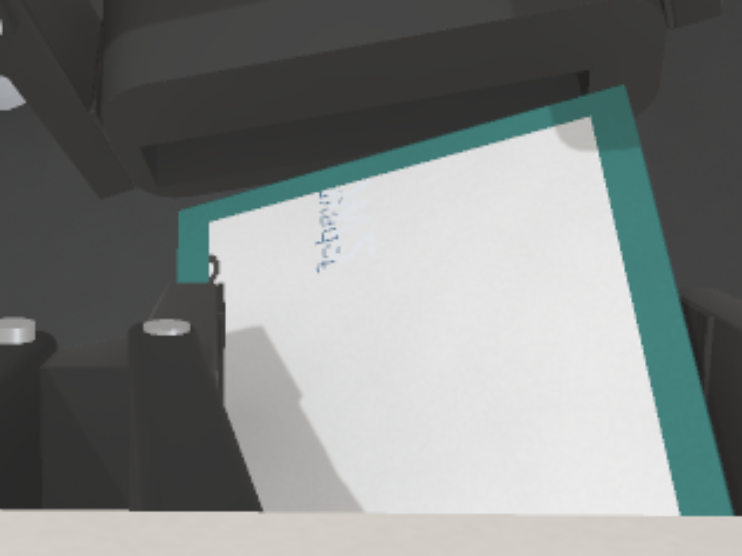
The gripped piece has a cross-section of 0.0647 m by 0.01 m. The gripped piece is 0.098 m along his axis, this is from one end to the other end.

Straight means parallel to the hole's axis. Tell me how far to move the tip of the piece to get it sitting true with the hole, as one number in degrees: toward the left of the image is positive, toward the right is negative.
1.9°
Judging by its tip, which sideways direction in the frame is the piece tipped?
Right
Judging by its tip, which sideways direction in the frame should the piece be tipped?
Left
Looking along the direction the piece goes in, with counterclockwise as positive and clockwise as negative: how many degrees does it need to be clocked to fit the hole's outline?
-12.3°
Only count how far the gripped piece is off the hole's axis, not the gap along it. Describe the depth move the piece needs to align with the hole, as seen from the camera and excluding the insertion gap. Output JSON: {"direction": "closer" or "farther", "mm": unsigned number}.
{"direction": "farther", "mm": 2}
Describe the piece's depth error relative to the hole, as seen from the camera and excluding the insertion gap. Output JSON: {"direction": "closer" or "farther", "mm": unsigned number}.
{"direction": "closer", "mm": 2}
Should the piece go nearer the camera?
No
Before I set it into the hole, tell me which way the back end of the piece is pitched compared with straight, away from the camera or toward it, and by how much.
Toward the camera by 3.6°
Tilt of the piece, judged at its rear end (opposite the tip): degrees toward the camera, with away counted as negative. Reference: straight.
3.6°
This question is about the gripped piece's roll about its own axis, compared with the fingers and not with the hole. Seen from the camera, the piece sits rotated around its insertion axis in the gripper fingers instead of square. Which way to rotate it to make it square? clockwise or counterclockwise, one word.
clockwise
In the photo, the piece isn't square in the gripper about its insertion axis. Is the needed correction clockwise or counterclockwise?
Clockwise
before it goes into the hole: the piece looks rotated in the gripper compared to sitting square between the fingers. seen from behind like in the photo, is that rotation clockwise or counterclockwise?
counterclockwise
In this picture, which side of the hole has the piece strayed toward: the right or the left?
It has strayed toward the right.
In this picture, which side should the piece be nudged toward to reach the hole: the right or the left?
It should be nudged toward the left.
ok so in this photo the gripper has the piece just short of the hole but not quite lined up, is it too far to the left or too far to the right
too far to the right
